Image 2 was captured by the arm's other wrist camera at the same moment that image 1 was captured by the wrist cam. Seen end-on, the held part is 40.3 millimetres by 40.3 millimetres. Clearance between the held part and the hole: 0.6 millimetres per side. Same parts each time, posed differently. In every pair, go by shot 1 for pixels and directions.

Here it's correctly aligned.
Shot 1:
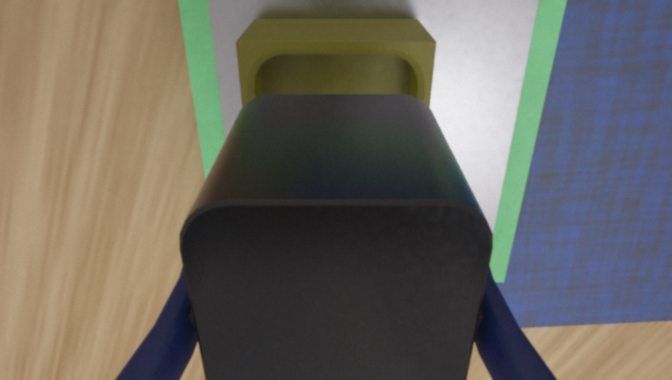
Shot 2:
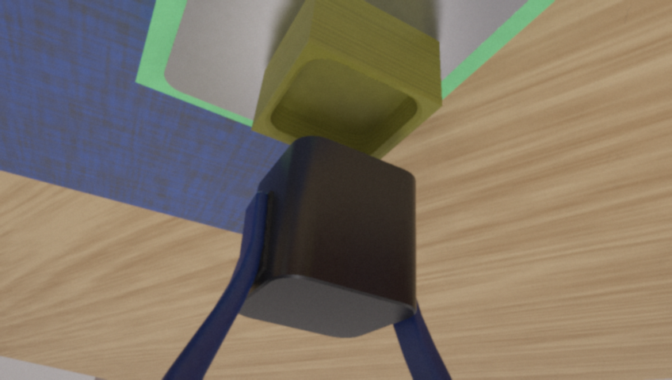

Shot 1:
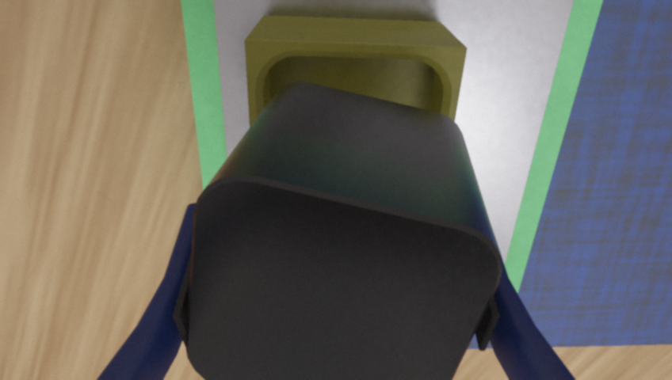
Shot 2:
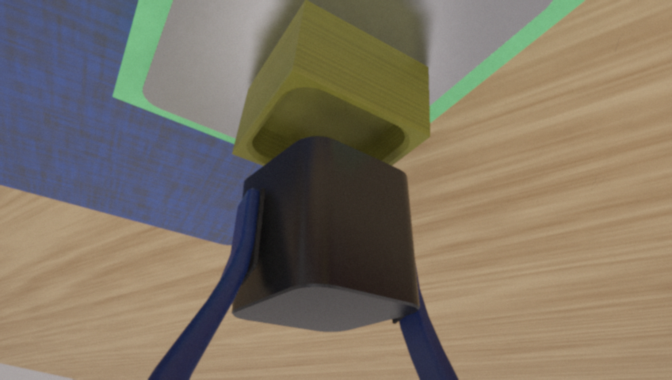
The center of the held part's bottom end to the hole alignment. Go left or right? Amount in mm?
0 mm

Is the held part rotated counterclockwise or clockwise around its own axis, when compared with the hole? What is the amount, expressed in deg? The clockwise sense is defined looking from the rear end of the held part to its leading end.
9 deg clockwise
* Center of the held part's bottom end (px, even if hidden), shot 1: [351, 184]
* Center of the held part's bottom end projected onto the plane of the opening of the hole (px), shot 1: [350, 154]
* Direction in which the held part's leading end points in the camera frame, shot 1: [0.11, -0.48, 0.87]

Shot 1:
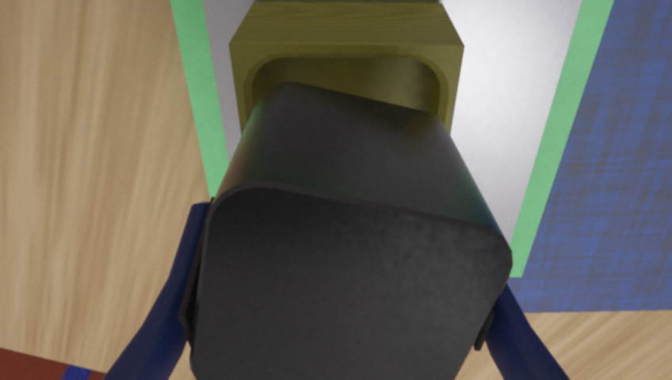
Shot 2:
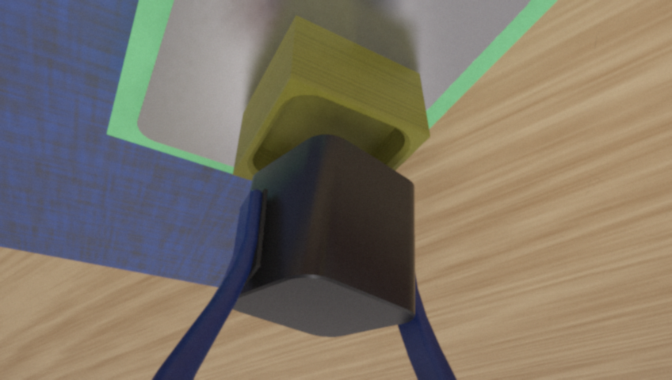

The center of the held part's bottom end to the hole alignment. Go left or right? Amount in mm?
1 mm right

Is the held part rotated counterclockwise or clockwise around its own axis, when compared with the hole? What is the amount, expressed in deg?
13 deg clockwise
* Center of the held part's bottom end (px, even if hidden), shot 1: [338, 183]
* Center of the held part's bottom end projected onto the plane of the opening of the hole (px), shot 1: [339, 152]
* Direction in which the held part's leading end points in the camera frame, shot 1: [0.00, -0.49, 0.87]

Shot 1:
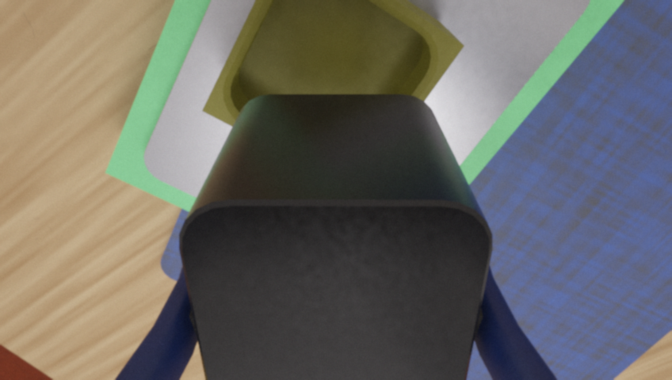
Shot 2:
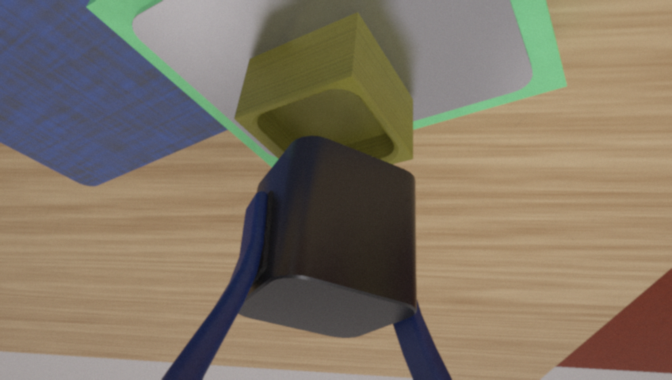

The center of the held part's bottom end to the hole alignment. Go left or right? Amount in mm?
2 mm left

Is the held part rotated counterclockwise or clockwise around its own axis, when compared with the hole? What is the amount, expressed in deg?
31 deg counterclockwise
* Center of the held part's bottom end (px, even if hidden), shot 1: [336, 183]
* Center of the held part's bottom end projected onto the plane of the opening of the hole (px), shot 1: [336, 133]
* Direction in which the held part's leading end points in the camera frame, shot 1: [0.00, -0.49, 0.87]
